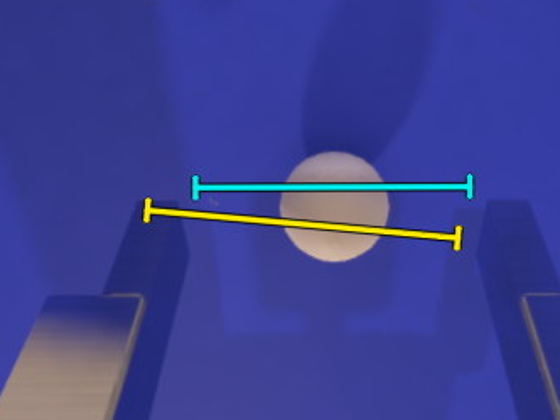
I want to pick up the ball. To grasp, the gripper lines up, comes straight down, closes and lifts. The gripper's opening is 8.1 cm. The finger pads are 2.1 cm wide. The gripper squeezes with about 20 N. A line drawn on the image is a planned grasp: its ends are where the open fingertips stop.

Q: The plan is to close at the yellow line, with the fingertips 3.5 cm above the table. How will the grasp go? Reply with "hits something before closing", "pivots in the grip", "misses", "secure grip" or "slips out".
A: misses
